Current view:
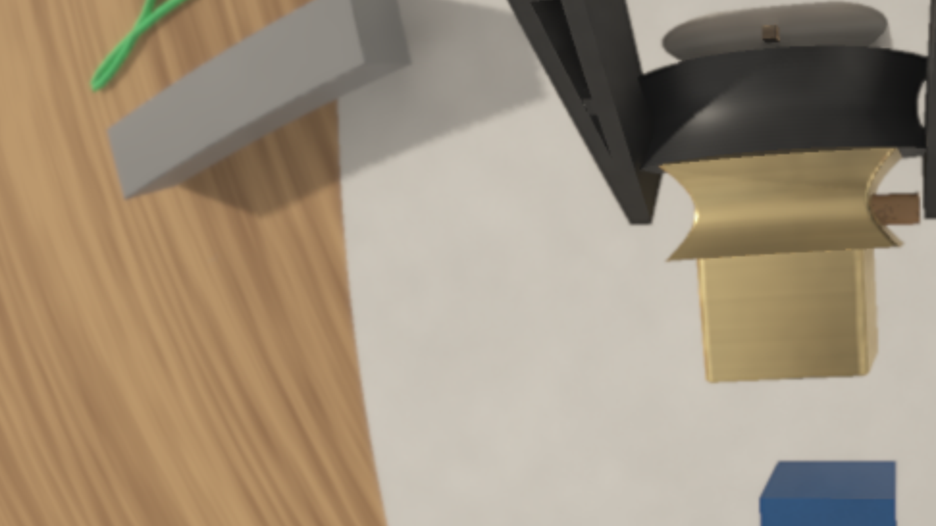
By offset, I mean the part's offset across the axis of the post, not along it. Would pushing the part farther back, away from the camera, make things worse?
Yes
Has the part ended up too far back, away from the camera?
Yes
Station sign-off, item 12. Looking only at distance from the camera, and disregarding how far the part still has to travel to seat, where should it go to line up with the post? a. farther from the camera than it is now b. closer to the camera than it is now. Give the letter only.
b
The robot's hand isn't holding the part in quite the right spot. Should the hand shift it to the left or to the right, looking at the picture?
It should shift it to the right.
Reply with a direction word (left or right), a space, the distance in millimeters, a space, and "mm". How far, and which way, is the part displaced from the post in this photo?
left 4.8 mm
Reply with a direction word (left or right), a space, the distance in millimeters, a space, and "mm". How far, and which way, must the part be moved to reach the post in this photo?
right 4.8 mm
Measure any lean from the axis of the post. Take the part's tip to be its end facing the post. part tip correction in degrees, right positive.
-2.1
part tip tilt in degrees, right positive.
2.1
